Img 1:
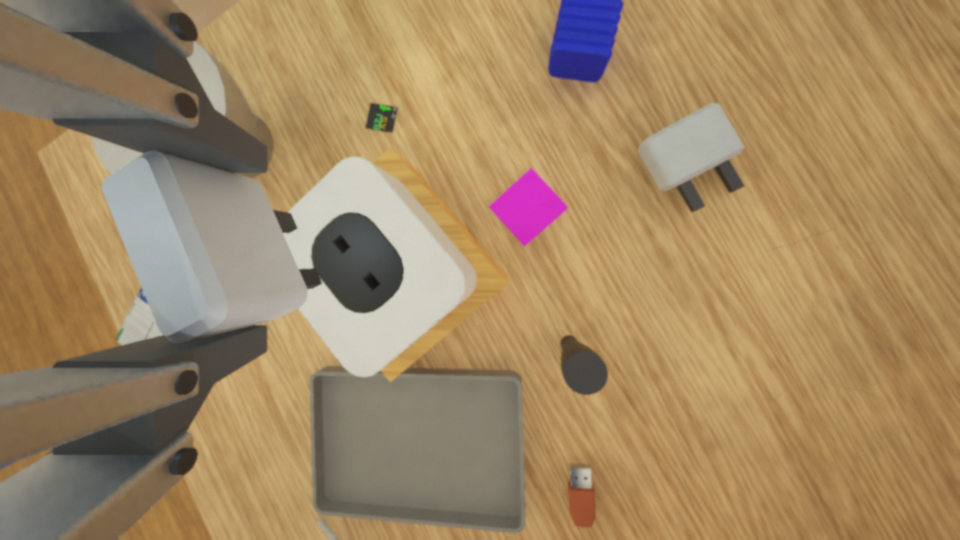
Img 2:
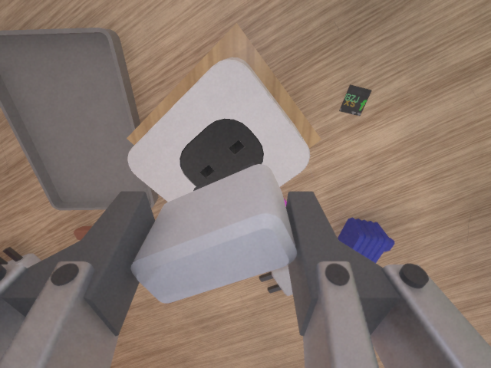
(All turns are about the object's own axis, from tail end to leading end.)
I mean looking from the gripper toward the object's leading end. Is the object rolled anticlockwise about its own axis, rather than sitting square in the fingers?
Yes
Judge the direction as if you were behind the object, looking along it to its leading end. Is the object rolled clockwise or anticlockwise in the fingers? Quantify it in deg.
Anticlockwise, 25.5°
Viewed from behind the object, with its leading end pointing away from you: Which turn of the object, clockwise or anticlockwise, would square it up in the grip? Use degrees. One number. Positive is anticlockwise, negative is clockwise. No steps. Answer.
-25.5
